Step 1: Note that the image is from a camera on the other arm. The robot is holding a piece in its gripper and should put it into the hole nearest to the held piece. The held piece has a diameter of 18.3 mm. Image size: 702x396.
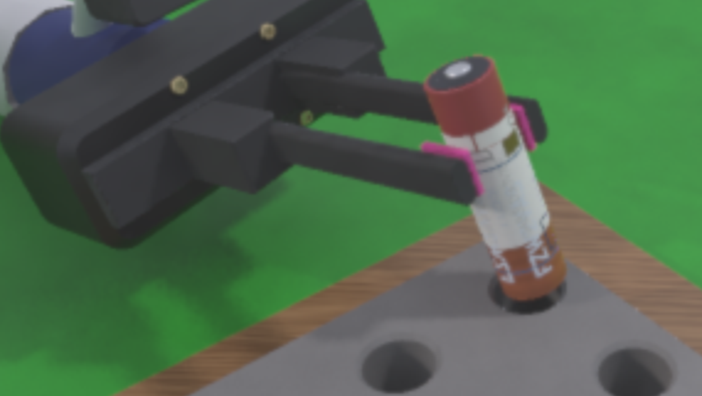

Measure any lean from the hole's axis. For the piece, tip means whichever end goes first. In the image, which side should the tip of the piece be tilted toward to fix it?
Left
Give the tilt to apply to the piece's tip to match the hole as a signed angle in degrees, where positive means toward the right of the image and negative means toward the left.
-16.7°
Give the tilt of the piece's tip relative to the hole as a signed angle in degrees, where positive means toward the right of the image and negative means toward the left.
+16.7°
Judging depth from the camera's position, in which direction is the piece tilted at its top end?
Away from the camera's position
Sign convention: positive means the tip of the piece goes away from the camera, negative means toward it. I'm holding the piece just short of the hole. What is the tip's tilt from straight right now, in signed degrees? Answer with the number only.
-4.1
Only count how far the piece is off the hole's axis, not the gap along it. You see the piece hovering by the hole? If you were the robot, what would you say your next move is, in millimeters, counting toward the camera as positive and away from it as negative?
-2 mm
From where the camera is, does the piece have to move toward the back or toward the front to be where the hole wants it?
back
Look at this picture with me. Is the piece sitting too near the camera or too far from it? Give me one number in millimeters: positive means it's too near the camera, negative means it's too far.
+2 mm
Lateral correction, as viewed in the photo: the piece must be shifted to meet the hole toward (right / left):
Left
